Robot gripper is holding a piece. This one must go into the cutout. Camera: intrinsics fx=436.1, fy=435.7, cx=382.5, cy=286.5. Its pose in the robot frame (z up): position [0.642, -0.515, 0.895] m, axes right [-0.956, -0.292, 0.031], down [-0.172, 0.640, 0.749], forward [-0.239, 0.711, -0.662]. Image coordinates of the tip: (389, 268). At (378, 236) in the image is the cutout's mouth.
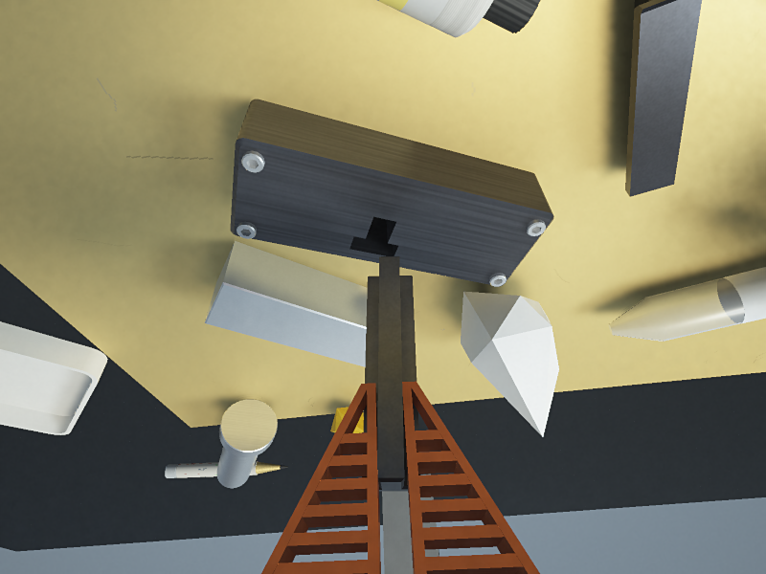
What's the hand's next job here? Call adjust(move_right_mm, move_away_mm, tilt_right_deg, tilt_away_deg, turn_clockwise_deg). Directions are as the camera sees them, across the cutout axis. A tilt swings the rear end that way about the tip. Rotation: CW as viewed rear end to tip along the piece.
adjust(-3.2, 2.4, 2, -8, 19)

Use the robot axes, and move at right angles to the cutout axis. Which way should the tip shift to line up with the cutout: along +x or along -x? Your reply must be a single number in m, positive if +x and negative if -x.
0.0023

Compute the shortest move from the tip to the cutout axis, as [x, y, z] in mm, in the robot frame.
[2.3, 3.4, 0.0]

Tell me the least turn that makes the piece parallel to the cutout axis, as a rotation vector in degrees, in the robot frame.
[8, 0, 0]

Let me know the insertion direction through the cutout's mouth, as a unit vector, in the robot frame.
[0.00, 0.00, -1.00]

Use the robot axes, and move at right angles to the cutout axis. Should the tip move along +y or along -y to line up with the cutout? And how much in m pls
+y, 0.0034 m

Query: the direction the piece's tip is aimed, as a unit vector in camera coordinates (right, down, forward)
[0.00, -0.83, 0.55]

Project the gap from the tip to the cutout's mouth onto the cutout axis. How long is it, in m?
0.0175 m

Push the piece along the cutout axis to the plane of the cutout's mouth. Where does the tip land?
(387, 231)

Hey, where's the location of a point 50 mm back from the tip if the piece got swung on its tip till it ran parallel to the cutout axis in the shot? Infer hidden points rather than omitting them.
(398, 424)
